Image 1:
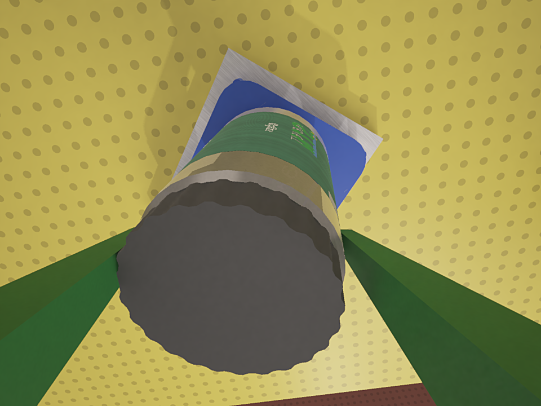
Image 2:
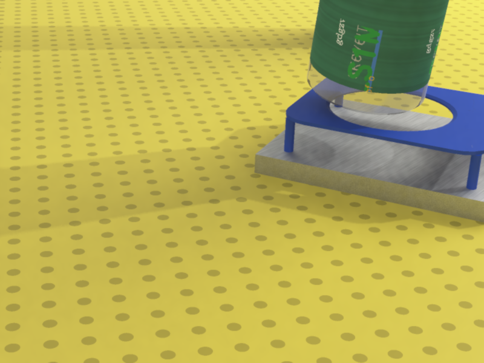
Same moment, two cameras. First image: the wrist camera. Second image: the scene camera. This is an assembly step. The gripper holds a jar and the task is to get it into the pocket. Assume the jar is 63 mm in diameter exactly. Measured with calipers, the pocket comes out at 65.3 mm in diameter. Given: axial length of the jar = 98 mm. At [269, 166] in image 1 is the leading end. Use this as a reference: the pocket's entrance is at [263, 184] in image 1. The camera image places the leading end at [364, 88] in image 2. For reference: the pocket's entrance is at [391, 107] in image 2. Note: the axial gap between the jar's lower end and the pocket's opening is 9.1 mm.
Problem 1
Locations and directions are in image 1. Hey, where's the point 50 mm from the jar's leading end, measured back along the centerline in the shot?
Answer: [255, 211]

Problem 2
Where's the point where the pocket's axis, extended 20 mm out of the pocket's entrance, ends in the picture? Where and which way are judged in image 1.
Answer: [263, 198]

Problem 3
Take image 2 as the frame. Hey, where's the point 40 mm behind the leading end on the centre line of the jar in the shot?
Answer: [379, 17]

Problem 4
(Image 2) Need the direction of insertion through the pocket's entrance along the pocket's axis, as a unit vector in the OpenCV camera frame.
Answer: [-0.04, 0.91, 0.41]

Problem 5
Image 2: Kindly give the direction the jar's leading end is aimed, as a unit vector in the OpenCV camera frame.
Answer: [-0.12, 0.85, 0.52]

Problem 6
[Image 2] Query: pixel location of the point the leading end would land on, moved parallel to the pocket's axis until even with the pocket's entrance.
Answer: [363, 105]

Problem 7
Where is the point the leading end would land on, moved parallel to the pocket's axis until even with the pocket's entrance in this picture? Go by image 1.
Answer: [269, 161]

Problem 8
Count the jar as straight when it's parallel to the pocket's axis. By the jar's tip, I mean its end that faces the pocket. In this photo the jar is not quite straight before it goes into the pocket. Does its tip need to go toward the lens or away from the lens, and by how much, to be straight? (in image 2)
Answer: Toward the lens, 6°

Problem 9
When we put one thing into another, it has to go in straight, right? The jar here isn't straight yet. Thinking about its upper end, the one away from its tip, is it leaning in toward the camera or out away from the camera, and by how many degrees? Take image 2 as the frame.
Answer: In toward the camera, 6 degrees.

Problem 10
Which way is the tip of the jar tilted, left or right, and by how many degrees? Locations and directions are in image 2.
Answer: Left, 6 degrees

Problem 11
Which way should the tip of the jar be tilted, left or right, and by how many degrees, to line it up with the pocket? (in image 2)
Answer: Right, 6 degrees
